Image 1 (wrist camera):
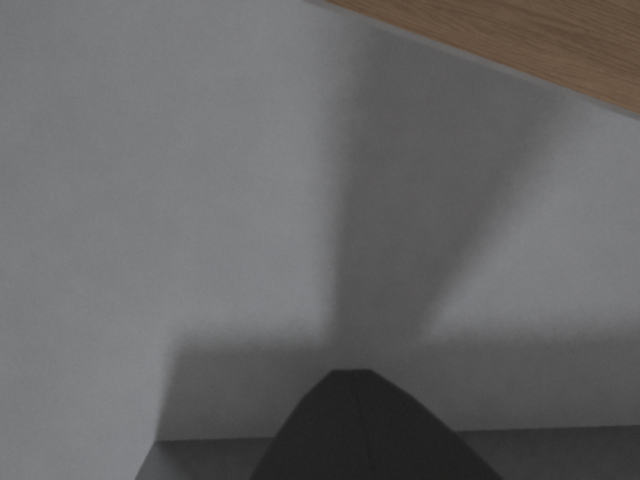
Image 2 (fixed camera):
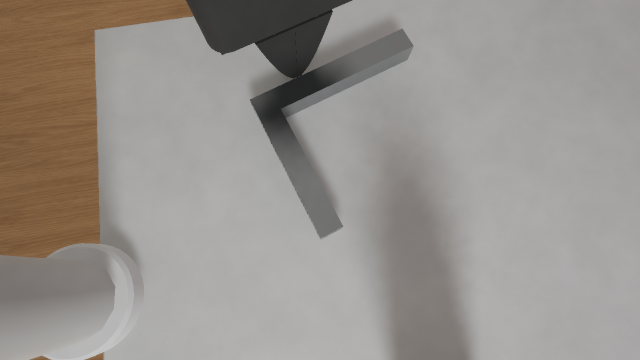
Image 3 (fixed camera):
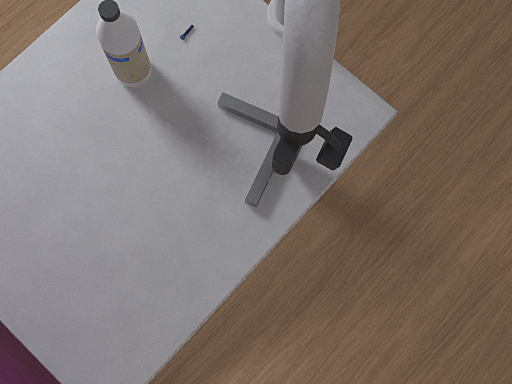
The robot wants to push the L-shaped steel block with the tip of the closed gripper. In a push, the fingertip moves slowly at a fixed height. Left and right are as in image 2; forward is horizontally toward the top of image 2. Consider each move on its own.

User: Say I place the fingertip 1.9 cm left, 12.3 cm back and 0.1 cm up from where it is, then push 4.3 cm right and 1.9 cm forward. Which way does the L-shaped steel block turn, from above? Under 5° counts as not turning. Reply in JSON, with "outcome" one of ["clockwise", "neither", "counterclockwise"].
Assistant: {"outcome": "counterclockwise"}

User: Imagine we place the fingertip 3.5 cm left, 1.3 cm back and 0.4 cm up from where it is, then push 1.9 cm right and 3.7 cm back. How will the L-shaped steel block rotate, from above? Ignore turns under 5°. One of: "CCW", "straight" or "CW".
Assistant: CCW

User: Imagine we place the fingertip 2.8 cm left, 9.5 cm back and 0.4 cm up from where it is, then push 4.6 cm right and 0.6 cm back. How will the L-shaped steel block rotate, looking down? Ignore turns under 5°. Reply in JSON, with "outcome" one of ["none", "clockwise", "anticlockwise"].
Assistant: {"outcome": "anticlockwise"}

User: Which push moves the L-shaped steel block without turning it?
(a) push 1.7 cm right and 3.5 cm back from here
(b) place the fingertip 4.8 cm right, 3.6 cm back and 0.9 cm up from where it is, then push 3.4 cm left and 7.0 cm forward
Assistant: (a)

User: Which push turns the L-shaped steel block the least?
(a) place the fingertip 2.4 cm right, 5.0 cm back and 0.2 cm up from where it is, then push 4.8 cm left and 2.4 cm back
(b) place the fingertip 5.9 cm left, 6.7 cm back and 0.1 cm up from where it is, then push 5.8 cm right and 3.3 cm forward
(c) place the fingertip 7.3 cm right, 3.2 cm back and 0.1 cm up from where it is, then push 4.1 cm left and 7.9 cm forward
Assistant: (a)

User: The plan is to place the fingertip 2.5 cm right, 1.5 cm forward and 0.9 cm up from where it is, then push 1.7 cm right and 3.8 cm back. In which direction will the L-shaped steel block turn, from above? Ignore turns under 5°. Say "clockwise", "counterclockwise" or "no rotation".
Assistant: clockwise

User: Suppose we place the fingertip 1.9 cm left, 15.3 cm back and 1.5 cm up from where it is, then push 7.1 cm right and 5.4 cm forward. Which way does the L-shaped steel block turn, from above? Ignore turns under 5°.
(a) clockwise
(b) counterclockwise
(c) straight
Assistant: b

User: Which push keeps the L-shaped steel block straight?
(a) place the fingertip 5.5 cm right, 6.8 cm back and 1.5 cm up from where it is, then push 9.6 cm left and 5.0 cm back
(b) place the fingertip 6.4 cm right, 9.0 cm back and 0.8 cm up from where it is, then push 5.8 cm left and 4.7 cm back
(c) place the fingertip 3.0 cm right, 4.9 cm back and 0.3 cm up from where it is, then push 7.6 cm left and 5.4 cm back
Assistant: (c)

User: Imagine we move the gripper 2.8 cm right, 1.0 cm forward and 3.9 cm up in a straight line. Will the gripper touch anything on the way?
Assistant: No

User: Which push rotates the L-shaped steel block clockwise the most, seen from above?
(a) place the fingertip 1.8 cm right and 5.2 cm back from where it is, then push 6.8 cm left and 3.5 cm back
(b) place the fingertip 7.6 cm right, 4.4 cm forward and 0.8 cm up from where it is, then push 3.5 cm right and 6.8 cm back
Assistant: (b)
